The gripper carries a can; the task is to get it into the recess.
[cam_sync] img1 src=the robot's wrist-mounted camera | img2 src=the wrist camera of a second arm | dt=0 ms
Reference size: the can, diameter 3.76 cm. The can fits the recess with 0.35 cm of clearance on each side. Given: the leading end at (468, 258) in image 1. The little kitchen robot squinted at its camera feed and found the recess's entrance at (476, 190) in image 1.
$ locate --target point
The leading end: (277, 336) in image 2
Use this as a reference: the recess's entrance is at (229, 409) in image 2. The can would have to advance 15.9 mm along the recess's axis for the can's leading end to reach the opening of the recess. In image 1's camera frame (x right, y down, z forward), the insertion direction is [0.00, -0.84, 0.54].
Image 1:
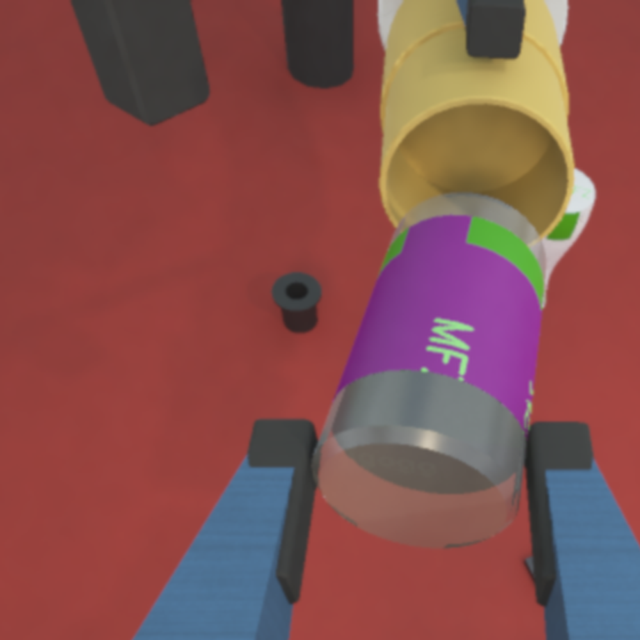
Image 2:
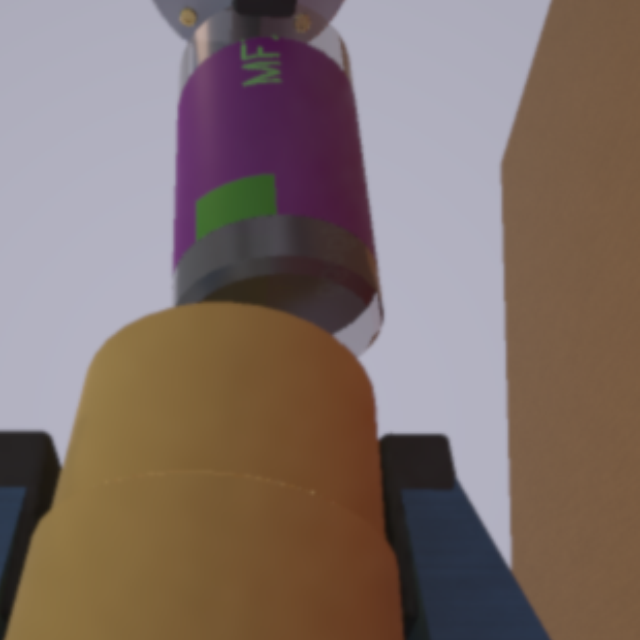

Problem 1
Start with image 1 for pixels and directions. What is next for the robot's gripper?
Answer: Swing the can's rear end 9° right and 6° away from the camera, pivoting on its leading end. Move the can 2 mm right and 7 mm towards the camera. Then slide it straight in.
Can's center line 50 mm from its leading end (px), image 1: (431, 416)
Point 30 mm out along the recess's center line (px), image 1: (480, 277)
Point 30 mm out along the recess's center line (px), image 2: (240, 287)
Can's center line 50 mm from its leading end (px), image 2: (267, 138)
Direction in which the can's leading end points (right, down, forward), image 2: [0.02, 0.88, -0.47]
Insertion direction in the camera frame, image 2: [-0.06, 0.79, -0.61]
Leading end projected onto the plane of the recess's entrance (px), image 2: (274, 405)
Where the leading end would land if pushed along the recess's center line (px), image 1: (467, 215)
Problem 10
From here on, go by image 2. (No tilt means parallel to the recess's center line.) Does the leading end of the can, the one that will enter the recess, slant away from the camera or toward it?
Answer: away
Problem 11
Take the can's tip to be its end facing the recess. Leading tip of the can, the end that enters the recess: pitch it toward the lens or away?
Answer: Toward the lens
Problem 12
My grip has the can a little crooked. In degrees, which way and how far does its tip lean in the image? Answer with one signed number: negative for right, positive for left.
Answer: -5°
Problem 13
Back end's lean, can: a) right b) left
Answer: b
